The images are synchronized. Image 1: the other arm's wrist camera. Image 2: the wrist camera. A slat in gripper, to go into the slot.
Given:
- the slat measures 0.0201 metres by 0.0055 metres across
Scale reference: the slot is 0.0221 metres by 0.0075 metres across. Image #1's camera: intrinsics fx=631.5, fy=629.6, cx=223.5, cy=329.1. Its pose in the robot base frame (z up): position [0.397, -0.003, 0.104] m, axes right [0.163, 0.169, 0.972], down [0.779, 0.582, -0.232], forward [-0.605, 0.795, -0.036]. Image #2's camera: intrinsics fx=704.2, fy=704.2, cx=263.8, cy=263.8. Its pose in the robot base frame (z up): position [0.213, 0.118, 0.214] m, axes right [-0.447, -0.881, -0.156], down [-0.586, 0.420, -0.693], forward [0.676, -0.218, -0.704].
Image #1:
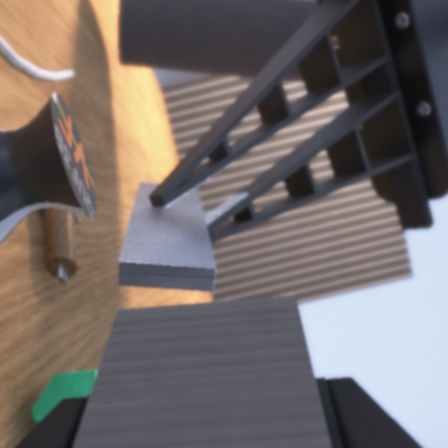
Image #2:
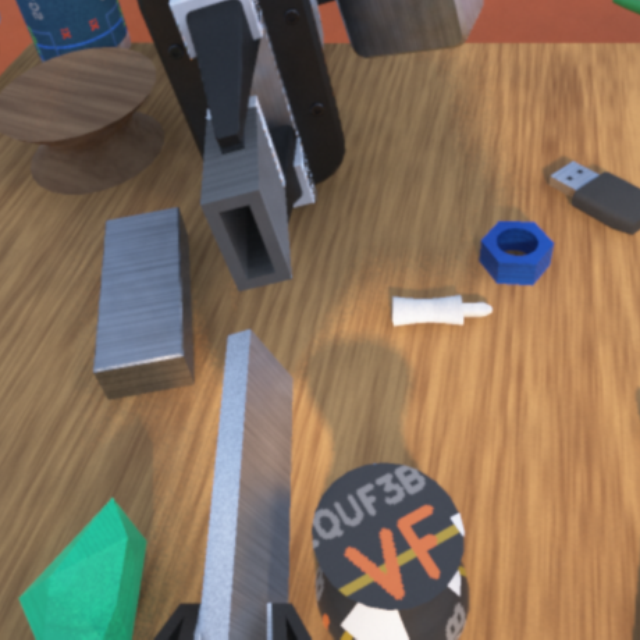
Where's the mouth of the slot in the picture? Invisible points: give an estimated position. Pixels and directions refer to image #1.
(210, 340)
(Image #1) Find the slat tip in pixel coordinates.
(167, 276)
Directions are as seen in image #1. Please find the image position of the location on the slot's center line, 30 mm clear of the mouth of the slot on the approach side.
(213, 269)
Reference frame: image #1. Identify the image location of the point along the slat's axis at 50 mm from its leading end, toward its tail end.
(167, 222)
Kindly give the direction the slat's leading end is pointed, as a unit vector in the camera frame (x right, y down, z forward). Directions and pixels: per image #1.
[0.08, 0.38, -0.92]
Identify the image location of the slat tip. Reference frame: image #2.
(261, 356)
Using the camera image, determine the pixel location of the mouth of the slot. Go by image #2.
(248, 243)
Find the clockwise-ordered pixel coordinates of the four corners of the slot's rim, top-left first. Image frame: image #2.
(218, 212), (249, 204), (275, 272), (247, 279)
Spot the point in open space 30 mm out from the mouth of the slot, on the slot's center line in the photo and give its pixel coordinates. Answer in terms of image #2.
(249, 333)
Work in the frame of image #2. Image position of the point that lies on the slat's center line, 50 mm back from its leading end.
(248, 593)
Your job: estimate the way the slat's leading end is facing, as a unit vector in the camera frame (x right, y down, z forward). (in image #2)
[0.04, -0.73, 0.68]
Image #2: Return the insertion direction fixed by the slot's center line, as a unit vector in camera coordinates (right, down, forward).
[-0.02, -0.65, 0.76]
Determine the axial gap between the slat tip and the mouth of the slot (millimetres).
28.4 mm
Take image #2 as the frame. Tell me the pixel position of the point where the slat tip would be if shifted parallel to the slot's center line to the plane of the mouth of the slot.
(259, 272)
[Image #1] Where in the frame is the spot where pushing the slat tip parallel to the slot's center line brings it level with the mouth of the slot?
(153, 345)
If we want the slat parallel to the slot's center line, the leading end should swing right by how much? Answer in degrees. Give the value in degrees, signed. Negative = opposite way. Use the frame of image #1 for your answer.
-4
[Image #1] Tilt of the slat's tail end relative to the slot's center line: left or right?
Left
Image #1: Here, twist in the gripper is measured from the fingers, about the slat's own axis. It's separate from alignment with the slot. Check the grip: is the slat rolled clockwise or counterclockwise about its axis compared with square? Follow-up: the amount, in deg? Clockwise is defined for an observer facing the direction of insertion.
Counterclockwise, 28 degrees
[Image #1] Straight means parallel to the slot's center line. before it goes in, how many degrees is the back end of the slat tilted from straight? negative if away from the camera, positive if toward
-7°
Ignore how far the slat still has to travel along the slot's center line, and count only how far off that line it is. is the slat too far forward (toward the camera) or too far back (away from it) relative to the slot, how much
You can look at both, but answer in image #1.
too far back, 2.3 mm
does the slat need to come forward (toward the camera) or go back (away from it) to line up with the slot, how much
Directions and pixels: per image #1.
forward, 2.3 mm
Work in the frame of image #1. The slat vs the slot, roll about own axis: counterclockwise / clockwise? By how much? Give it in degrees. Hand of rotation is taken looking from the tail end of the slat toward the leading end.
Counterclockwise, 11 degrees
